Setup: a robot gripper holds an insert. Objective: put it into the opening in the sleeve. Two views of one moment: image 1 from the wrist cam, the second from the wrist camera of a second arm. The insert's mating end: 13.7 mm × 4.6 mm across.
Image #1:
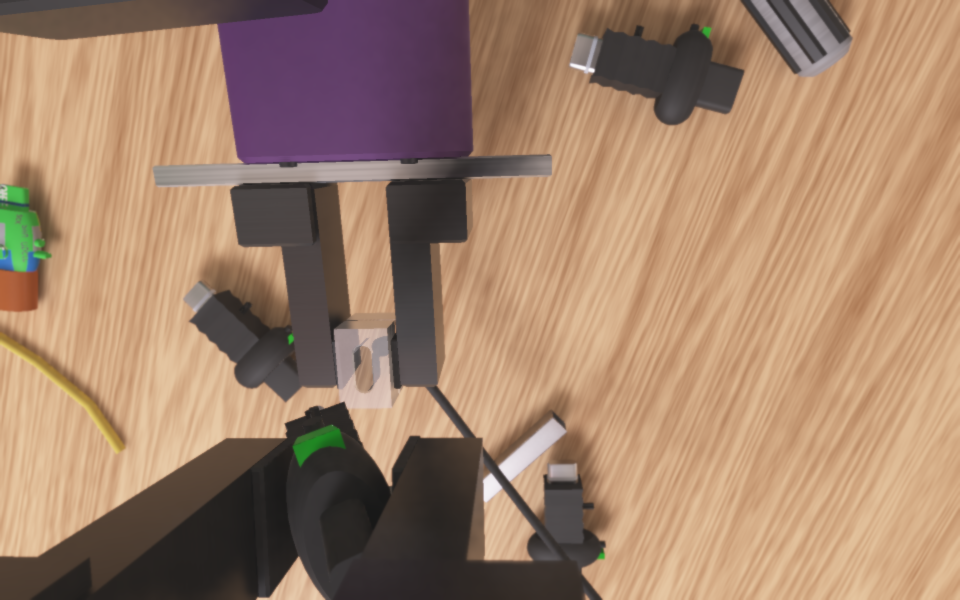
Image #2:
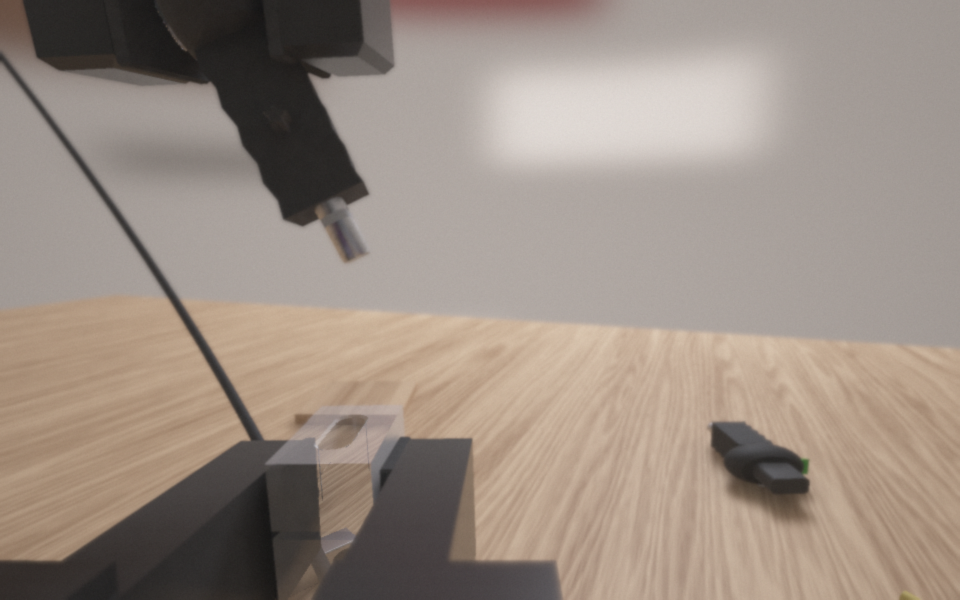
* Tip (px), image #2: (358, 257)
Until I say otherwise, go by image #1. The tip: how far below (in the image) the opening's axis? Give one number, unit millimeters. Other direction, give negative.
+6
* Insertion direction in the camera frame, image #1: [0.04, -0.20, 0.98]
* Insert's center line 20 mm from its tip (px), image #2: (301, 151)
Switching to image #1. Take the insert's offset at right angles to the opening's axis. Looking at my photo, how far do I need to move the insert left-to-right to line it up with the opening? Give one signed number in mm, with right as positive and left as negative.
+3 mm
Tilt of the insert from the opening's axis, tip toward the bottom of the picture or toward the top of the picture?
Down
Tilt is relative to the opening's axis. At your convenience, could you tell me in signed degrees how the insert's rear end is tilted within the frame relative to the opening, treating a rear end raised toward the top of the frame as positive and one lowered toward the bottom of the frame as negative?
+2°
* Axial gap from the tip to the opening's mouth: 29 mm
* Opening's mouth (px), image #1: (363, 369)
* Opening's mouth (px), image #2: (342, 430)
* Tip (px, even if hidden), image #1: (322, 429)
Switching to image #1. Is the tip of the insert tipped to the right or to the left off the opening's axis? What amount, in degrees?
24 deg left
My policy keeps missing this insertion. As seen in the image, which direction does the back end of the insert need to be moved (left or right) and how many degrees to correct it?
Left, 24 degrees
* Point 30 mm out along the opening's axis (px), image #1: (330, 408)
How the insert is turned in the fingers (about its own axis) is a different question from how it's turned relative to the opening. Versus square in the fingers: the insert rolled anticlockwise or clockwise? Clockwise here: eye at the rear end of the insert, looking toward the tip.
Anticlockwise
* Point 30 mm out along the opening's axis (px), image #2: (329, 255)
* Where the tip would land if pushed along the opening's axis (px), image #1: (354, 388)
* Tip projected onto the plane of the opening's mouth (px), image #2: (369, 417)
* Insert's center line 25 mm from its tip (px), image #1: (334, 474)
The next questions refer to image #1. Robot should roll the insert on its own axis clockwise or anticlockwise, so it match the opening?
clockwise
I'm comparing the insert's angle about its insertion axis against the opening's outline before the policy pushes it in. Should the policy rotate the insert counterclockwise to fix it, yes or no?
No.
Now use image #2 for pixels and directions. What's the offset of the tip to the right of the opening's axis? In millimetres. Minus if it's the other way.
+5
